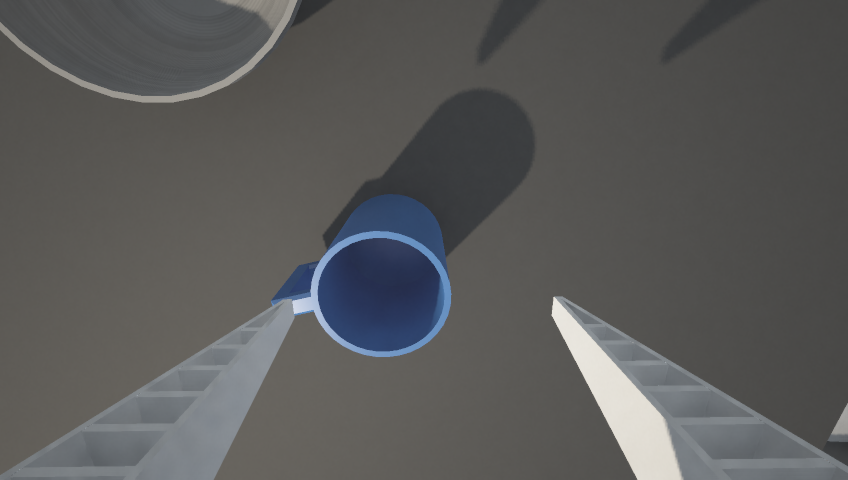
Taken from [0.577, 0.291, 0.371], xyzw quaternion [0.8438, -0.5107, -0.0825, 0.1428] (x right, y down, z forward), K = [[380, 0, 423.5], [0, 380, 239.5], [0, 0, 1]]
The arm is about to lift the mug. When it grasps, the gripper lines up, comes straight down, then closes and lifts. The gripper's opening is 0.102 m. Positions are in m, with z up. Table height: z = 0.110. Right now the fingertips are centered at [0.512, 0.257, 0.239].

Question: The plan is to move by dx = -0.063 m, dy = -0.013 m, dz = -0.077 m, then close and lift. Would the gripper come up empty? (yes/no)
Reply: yes
